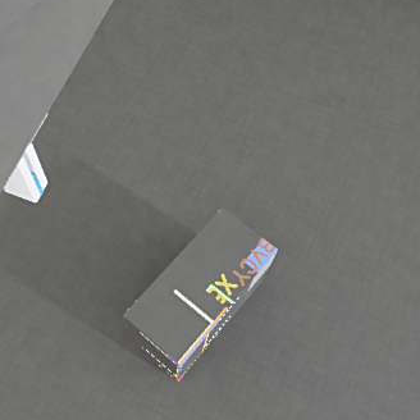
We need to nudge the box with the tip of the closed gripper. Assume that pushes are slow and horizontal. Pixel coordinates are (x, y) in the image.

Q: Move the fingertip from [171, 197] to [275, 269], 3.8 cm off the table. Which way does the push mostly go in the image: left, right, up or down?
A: right

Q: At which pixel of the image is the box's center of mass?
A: [199, 296]

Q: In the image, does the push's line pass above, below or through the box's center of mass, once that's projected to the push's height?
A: Above it

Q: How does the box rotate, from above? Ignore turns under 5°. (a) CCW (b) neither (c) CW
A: c
